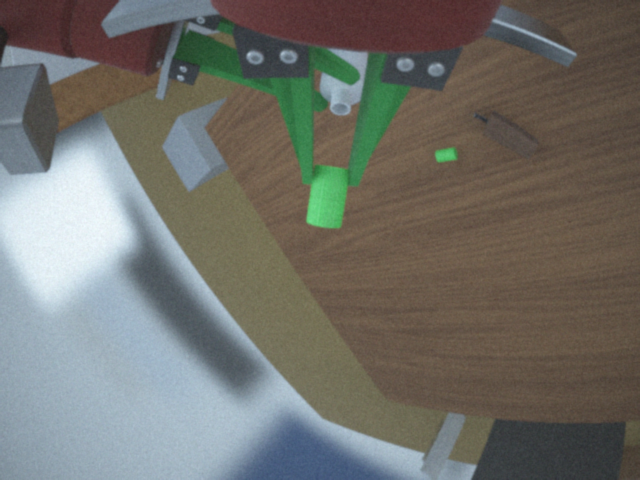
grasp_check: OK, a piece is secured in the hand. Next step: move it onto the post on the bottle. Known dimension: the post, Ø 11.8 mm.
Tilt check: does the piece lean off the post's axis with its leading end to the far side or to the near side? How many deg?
Near side, 30 degrees
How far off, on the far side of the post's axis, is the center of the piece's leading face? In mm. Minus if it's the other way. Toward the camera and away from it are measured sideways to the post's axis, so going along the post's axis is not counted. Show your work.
Leading end at (332, 166), post at (340, 109)
Gap along the axis ≈ 44.0 mm
Pushed straight on, it lands at (340, 101)
Its miss has a component of 7.5 px to the near side
Scale that way ≈ 1.14 px/mm
Offset = 7.5 / 1.14 = 6.6 mm
=> -6.6
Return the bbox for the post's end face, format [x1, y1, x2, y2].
[330, 102, 350, 115]
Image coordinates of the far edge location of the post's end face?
(339, 115)
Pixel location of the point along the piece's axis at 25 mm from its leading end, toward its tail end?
(324, 216)
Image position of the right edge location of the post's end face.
(350, 110)
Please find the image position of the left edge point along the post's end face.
(330, 107)
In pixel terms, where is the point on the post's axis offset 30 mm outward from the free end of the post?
(335, 150)
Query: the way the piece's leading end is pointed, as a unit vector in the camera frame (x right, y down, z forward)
[0.15, -0.96, -0.24]
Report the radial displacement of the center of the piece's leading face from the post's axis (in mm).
6.6 mm
